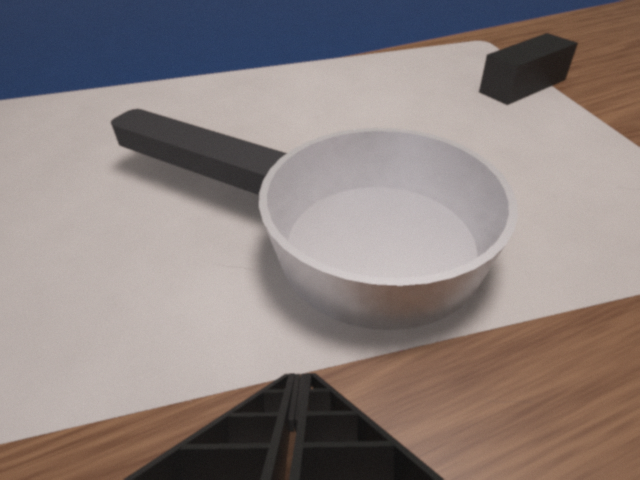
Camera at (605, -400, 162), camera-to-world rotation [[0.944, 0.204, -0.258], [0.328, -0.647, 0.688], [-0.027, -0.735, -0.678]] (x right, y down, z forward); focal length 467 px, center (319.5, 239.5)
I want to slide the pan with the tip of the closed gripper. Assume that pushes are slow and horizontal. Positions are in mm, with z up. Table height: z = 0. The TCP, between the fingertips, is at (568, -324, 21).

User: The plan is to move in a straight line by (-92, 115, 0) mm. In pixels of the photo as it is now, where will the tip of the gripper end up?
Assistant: (219, 156)

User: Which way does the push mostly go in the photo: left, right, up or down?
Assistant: up

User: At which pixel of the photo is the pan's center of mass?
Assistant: (360, 221)

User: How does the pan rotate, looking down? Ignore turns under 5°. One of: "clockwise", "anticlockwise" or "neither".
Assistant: clockwise

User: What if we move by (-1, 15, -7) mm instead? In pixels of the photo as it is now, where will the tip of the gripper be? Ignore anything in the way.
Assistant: (314, 354)
